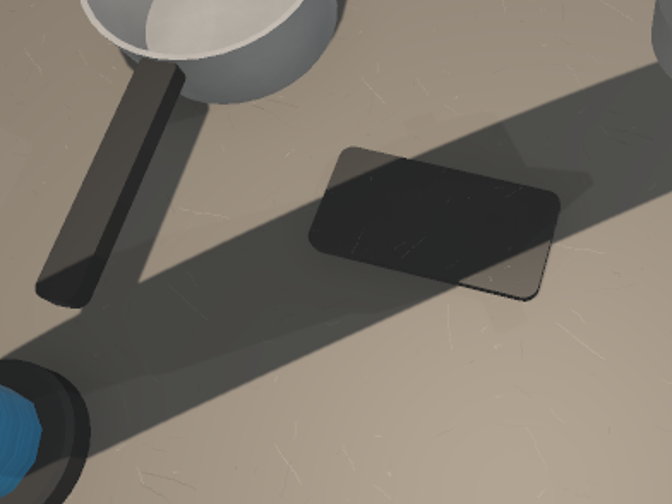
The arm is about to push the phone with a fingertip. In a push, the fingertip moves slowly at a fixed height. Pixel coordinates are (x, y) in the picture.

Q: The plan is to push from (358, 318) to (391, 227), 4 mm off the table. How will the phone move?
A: It slides, and turns clockwise by about 20° (seen from above).
